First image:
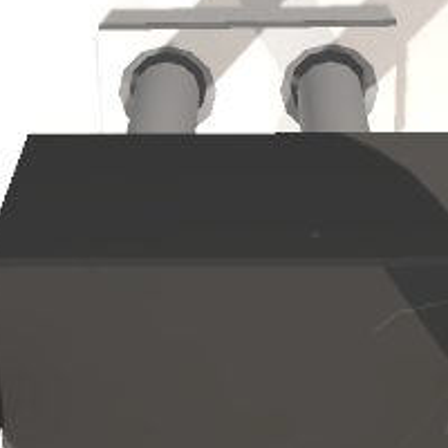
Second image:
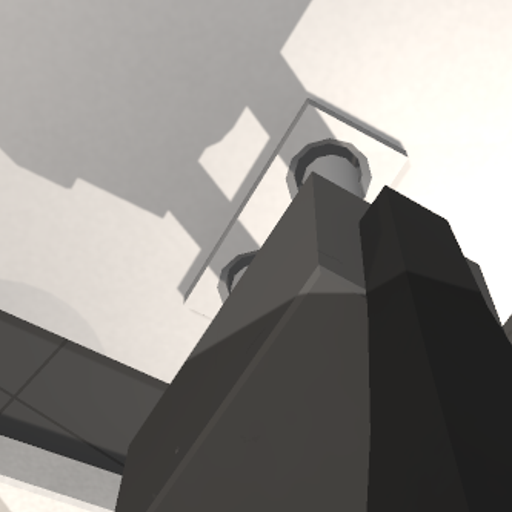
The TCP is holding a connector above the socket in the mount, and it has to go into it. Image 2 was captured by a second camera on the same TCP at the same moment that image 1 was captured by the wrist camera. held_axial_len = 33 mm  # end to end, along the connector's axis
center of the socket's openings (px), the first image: (248, 90)
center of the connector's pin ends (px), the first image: (248, 91)
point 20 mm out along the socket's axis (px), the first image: (246, 219)
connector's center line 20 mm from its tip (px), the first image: (248, 236)
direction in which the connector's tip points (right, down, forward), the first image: [0.00, -0.41, 0.91]
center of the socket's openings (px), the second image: (292, 233)
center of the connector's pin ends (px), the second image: (293, 235)
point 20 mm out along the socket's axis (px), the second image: (309, 365)
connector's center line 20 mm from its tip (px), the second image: (296, 363)
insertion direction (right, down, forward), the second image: [-0.05, -0.43, 0.90]
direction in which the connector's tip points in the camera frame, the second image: [0.00, -0.41, 0.91]
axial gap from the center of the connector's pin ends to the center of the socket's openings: 0 mm
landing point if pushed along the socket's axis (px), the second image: (293, 234)
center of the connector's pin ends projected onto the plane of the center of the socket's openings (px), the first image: (248, 89)

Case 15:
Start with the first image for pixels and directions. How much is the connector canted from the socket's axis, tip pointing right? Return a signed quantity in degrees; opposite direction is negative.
0

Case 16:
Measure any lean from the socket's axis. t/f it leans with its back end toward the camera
false

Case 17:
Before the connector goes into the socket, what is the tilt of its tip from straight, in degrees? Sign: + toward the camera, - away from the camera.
+3°
